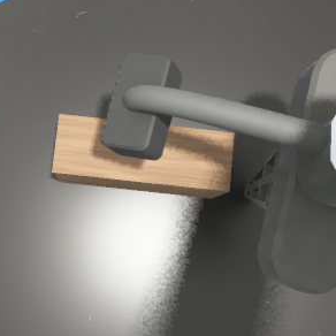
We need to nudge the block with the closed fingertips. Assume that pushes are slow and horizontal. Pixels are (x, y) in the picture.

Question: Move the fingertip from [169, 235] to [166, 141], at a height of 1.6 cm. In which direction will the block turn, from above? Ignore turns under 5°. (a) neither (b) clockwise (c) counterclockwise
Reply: c
